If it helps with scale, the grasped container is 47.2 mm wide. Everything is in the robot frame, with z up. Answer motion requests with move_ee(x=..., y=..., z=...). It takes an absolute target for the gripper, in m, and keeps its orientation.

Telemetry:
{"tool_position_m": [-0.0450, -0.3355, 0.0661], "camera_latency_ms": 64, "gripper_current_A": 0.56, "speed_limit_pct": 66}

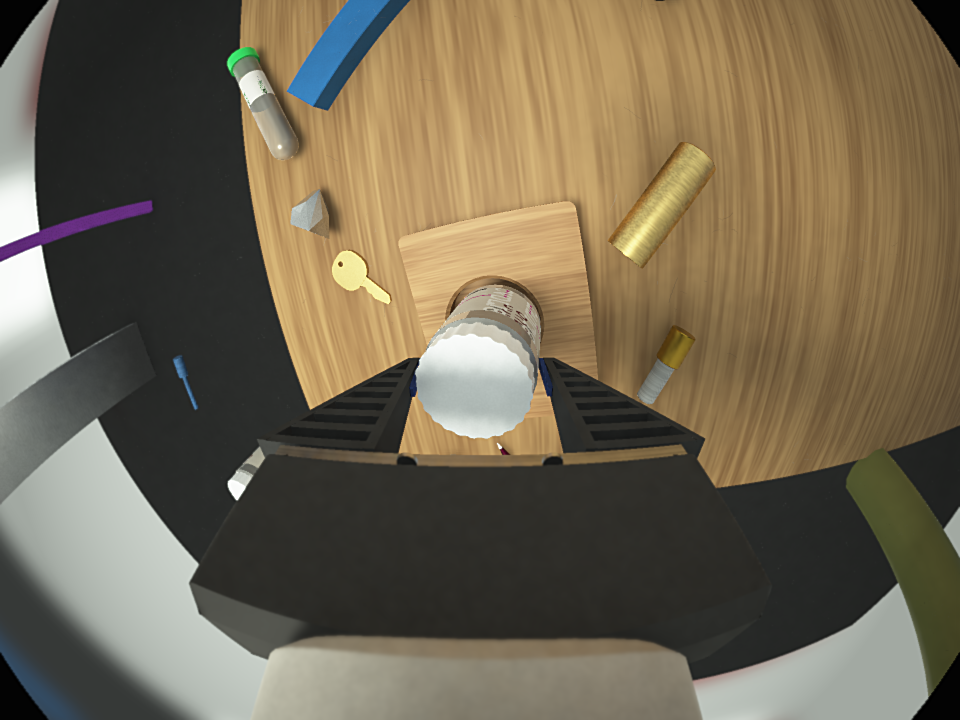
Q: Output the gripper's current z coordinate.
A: 0.0661 m
